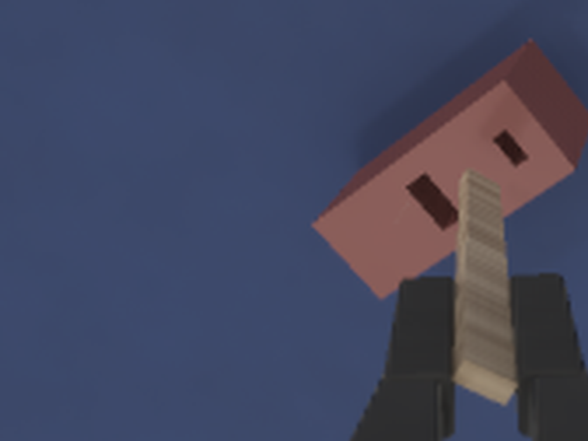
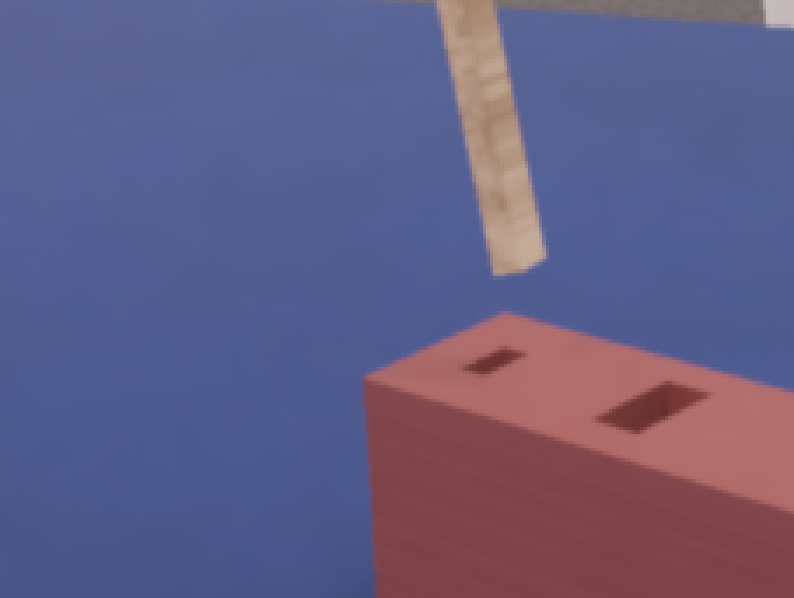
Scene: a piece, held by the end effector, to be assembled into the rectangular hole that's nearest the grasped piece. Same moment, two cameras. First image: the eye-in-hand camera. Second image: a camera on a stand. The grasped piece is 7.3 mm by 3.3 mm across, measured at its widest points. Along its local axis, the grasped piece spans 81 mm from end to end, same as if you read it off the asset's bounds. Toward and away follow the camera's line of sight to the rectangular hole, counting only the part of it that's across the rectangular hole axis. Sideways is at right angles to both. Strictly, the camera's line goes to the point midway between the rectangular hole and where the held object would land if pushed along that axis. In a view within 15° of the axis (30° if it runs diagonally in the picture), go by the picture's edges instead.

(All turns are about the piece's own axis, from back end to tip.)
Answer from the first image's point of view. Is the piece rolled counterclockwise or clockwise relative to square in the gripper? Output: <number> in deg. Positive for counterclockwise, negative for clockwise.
-29.9
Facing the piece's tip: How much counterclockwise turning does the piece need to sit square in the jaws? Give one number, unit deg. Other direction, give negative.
-29.9
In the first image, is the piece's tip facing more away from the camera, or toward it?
away
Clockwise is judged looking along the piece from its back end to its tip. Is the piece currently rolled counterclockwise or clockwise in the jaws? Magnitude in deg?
29.9 degrees clockwise
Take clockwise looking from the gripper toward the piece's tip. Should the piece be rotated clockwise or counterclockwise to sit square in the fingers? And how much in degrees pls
29.9 degrees counterclockwise
